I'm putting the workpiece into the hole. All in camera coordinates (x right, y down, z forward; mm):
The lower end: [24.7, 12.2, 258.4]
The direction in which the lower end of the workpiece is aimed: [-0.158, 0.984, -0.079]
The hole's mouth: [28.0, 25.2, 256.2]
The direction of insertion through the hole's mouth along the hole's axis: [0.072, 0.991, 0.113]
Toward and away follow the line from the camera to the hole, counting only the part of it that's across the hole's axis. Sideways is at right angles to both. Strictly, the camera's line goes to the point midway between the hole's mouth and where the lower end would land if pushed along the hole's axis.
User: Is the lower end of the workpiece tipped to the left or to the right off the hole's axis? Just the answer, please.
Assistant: Left

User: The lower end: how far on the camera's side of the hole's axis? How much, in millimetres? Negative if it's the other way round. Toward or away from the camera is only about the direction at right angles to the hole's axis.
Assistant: -3.5

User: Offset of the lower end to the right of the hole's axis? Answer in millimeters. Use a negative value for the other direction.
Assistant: -2.7

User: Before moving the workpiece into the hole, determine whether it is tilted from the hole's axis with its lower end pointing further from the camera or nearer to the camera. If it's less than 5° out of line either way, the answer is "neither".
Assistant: Nearer
